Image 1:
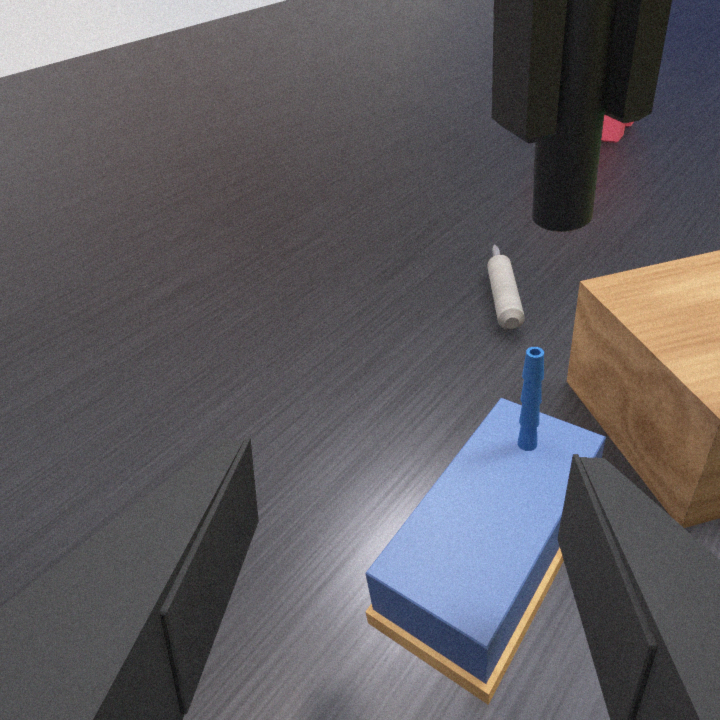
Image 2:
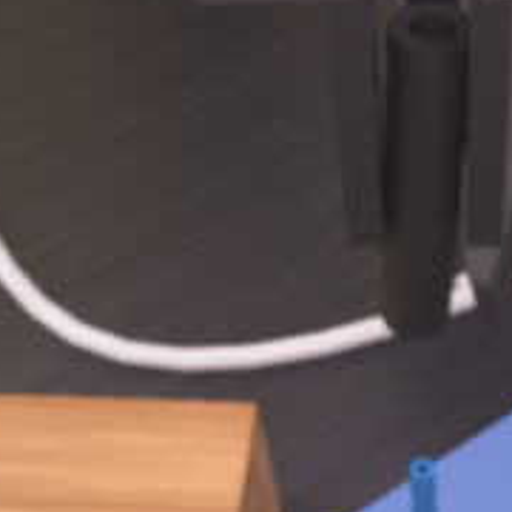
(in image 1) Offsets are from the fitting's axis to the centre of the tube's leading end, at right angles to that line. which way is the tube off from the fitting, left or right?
right
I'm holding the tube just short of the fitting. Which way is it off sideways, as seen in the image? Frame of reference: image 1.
Right.
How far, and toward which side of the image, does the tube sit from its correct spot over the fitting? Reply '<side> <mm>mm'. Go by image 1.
right 2mm
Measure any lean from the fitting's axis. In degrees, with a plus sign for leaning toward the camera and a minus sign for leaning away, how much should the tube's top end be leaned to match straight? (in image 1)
-5°
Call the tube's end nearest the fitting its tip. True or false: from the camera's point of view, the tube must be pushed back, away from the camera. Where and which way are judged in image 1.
True
